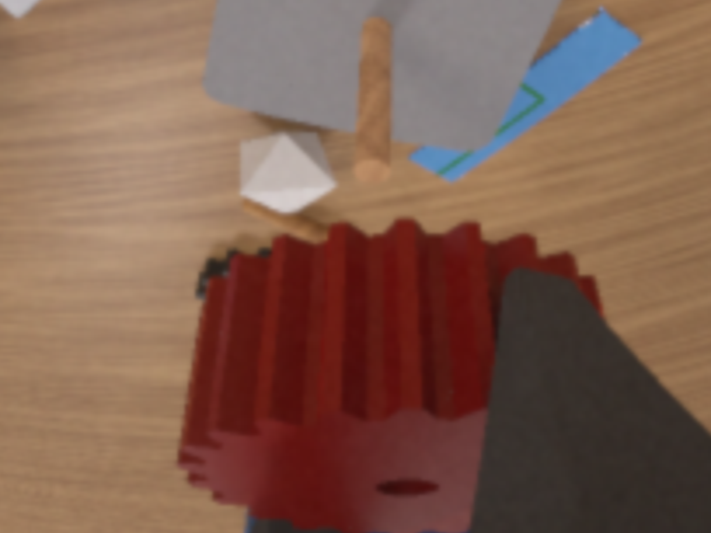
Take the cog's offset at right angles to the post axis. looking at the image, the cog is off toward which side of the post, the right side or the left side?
the right side

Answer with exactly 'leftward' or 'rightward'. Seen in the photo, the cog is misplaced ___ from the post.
rightward

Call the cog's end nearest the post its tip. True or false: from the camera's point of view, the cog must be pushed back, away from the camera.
True

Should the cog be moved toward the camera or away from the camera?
away from the camera
